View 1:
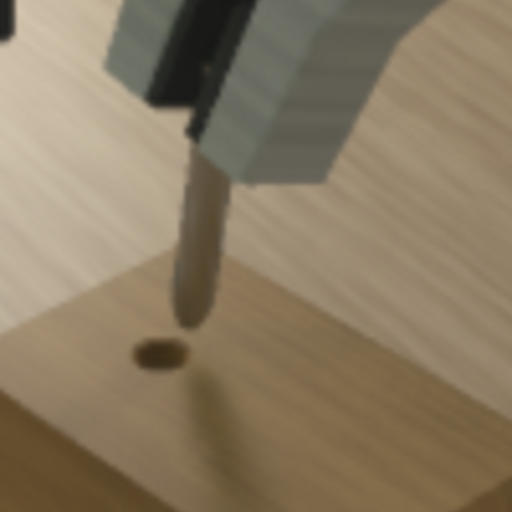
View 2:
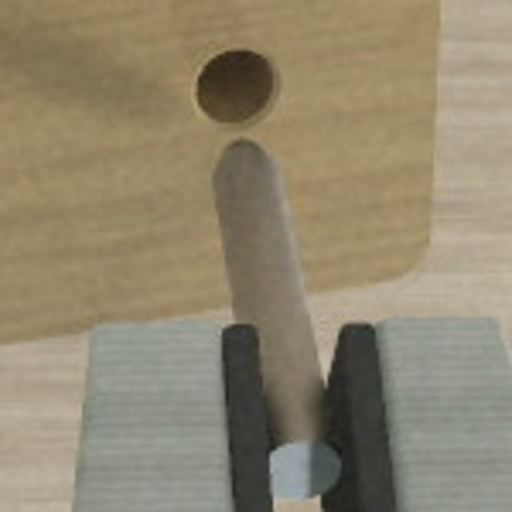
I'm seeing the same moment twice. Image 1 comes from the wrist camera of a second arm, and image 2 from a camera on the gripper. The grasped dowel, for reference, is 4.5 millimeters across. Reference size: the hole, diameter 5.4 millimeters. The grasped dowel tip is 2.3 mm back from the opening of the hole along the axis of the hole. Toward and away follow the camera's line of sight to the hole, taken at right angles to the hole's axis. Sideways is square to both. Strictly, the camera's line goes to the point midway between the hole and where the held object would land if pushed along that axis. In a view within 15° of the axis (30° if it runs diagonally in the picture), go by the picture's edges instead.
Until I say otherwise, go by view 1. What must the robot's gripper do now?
Tilt the grasped dowel's rear end 8° left and 2° farther from the camera, pivoting on its tip. Shift the grasped dowel 3.0 mm left and 2.1 mm closer to the camera. Then guide it straight in.
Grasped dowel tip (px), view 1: (189, 322)
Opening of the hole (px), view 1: (161, 354)
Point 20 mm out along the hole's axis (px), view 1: (154, 184)
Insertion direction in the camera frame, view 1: [0.04, 0.90, 0.43]
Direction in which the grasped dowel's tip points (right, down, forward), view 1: [-0.10, 0.88, 0.46]
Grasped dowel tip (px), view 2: (241, 155)
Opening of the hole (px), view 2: (236, 89)
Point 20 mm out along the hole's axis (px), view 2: (311, 242)
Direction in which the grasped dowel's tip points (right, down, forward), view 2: [-0.05, -0.71, 0.70]
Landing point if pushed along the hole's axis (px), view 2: (233, 138)
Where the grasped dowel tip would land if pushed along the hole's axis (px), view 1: (189, 341)
